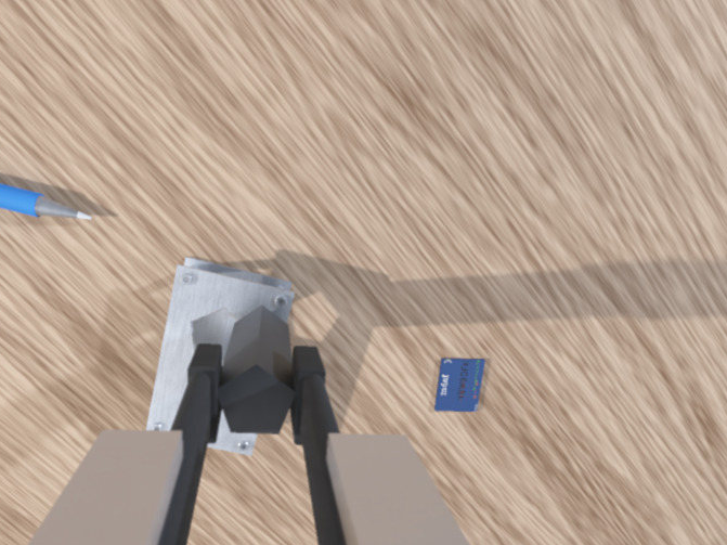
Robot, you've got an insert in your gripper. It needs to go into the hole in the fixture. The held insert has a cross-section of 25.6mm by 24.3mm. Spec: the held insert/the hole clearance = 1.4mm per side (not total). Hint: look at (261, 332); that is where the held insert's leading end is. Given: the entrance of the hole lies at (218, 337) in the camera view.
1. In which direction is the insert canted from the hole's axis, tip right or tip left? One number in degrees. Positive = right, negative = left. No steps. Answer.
1

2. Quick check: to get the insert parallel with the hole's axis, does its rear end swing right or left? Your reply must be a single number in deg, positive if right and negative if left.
1

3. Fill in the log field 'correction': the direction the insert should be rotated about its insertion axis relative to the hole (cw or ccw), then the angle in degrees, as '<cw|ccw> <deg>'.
cw 12

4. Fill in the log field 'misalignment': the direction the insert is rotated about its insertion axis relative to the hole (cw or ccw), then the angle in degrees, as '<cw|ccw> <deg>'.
ccw 12

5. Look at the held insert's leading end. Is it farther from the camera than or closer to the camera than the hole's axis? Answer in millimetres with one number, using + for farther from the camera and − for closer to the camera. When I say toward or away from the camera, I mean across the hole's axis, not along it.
-8.4

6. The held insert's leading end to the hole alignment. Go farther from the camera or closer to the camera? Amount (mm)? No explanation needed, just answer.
farther, 8.4 mm

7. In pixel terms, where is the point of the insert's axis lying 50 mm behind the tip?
(257, 373)

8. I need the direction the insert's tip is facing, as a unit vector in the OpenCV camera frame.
[0.01, -0.28, 0.96]

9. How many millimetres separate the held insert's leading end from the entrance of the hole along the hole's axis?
6.9 mm

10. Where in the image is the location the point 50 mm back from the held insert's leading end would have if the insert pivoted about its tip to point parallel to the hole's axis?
(260, 373)

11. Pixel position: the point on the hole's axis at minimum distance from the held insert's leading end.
(217, 342)

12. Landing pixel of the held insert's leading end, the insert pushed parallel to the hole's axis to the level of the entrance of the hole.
(261, 327)

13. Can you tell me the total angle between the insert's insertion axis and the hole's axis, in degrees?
1 deg
